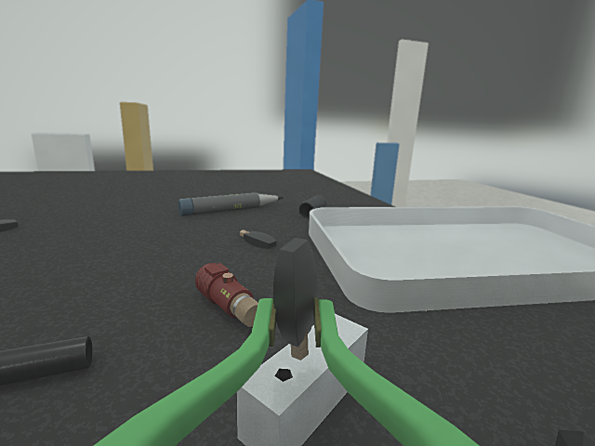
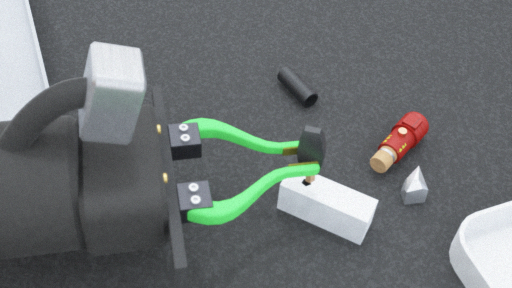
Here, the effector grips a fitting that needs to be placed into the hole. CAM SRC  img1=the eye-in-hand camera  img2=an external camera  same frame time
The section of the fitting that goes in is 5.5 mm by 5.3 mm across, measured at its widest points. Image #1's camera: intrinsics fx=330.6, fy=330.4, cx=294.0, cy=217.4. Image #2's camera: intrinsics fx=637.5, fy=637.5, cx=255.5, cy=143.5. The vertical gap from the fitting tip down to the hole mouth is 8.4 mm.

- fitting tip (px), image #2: x=310, y=179
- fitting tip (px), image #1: x=299, y=354
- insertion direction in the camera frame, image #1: [-0.04, 0.96, 0.29]

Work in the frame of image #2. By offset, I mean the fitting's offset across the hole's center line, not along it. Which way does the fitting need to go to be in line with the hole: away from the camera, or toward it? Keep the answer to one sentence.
It needs to go away from the camera.
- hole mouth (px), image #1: x=283, y=374
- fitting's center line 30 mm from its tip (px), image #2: x=312, y=141
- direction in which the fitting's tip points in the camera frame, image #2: [0.02, 0.72, 0.69]
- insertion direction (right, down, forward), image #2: [-0.06, 0.67, 0.74]

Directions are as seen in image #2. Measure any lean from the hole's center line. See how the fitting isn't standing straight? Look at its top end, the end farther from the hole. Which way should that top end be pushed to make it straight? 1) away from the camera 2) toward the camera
2

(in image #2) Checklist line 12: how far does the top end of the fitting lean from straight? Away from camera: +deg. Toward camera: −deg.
3°
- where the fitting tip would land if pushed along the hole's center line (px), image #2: x=308, y=188
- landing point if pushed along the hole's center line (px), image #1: x=298, y=375

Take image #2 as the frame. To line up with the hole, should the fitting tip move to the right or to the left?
left

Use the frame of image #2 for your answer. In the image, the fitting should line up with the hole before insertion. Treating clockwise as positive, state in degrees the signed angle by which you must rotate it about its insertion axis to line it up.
+10°

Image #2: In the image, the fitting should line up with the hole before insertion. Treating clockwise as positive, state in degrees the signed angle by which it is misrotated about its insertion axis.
-10°

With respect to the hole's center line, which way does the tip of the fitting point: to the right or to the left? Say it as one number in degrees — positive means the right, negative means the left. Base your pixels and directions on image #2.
5

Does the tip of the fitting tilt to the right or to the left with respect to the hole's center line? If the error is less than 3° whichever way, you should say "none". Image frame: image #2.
right
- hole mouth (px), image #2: x=306, y=182
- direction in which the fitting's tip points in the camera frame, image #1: [0.05, 0.94, 0.35]
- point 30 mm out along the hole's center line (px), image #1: x=286, y=293
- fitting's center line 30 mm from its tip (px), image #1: x=295, y=272
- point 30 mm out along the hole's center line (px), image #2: x=312, y=148

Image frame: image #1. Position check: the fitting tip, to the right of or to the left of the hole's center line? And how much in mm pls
right, 4.8 mm

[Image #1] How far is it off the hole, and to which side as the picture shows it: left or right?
4.8 mm to the right
